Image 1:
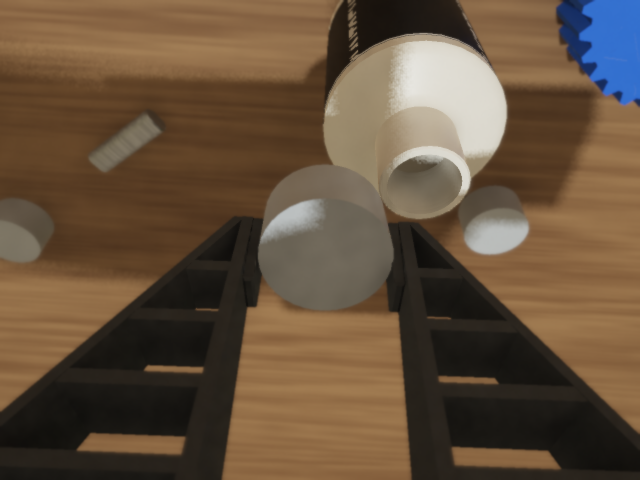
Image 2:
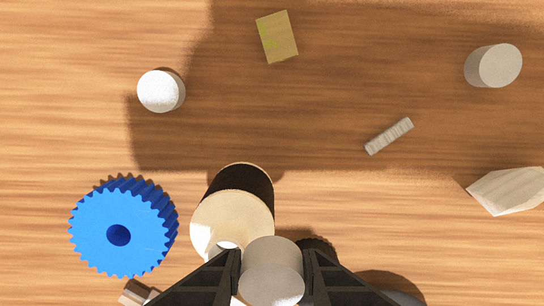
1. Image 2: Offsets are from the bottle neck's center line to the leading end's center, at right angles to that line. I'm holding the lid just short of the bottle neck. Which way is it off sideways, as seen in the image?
Right.
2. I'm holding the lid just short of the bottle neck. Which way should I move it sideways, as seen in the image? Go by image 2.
Left.
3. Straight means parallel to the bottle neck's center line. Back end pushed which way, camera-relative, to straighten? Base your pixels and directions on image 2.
Toward the camera.
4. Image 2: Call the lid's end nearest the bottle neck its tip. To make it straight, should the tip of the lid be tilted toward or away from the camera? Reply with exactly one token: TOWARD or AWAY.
AWAY
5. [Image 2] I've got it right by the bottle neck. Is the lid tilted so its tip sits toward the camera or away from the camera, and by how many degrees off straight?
Tip toward the camera, 11°
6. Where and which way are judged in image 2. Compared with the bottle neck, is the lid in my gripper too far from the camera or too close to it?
It's too close to the camera.
